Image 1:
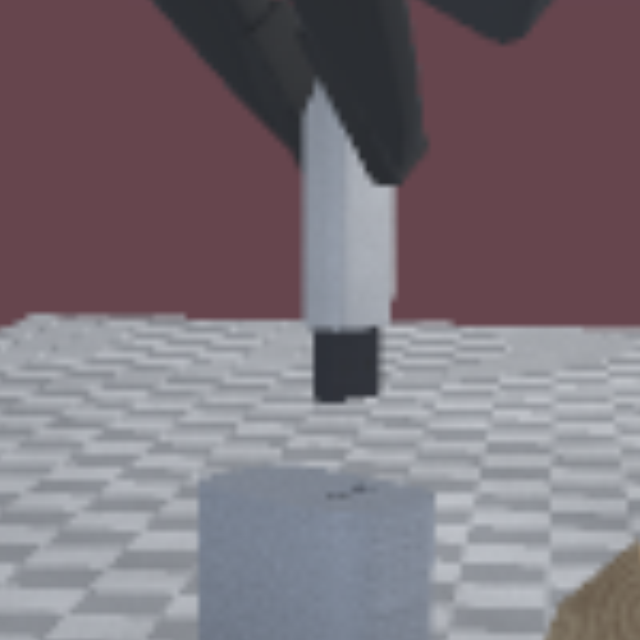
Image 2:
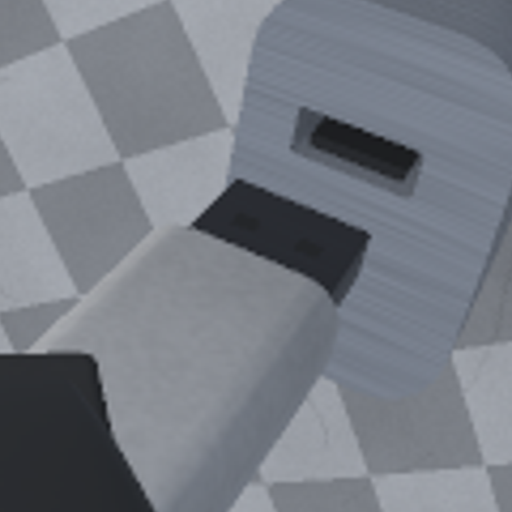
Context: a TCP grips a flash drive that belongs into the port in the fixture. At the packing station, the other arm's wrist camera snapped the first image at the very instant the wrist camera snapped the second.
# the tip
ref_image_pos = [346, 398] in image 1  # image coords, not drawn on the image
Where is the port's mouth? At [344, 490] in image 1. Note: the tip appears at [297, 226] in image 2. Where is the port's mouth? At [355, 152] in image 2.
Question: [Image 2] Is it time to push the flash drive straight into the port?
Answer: Yes. It's lined up and straight, so slide it straight in.
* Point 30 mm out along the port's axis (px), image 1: [347, 311]
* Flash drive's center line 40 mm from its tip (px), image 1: [350, 150]
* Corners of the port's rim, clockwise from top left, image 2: [299, 105], [425, 153], [411, 200], [289, 151]
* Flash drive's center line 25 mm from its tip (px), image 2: [155, 397]
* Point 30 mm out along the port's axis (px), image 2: [223, 315]
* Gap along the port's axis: 16 mm
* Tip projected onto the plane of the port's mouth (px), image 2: [356, 152]
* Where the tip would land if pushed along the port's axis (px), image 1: [344, 491]
